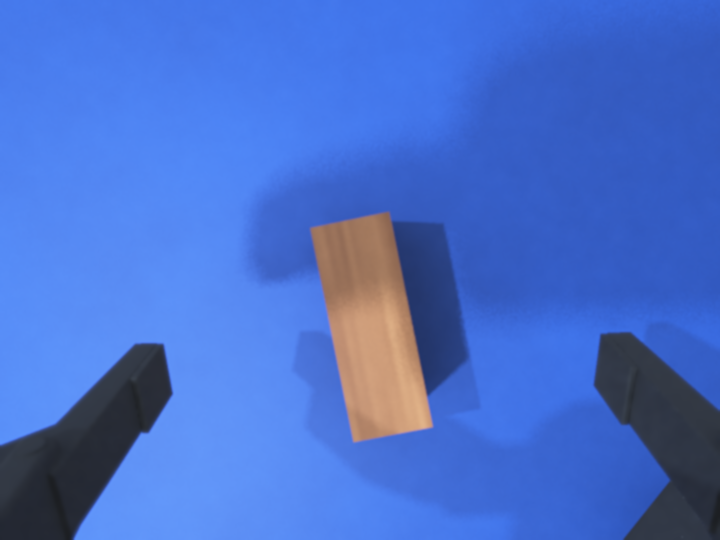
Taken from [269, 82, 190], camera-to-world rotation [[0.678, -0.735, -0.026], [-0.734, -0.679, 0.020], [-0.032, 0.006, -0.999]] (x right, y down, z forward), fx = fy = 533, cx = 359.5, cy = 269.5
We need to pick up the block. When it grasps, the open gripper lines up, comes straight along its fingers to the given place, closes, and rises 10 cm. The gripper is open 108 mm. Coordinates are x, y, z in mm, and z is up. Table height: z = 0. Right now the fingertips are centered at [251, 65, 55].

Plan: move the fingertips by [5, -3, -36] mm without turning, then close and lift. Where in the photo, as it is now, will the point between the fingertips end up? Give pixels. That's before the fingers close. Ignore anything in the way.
[398, 339]

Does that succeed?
Yes.

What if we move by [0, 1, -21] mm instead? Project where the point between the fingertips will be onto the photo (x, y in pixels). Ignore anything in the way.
[377, 348]

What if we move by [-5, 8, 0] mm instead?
[343, 359]

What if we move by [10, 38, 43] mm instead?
[260, 220]

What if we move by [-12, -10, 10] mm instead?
[374, 439]

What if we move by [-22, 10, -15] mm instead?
[300, 387]

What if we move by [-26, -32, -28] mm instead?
[399, 480]

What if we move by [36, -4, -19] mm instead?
[475, 268]
